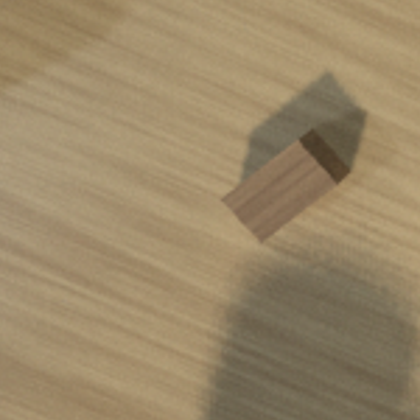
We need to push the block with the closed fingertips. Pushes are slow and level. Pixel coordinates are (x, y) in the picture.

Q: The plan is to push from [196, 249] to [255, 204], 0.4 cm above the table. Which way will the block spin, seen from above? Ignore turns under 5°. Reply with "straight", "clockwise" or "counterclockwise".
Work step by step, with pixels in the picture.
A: In the picture, it goes mostly right.
The center of mass is at [287, 185].
The push's line passes through the center of mass.
Pushing right, through the center of mass, slides it with almost no turn.
Answer: straight
